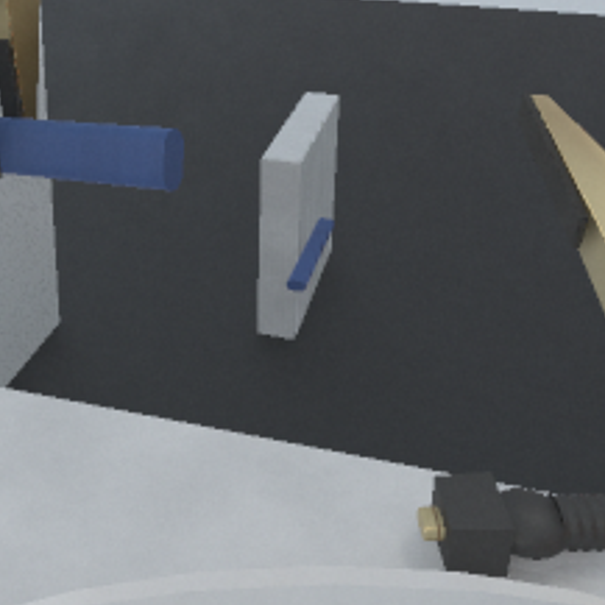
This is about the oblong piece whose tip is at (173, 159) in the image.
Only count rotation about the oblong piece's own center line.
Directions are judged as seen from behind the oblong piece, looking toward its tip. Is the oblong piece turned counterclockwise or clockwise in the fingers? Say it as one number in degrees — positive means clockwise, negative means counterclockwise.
-15
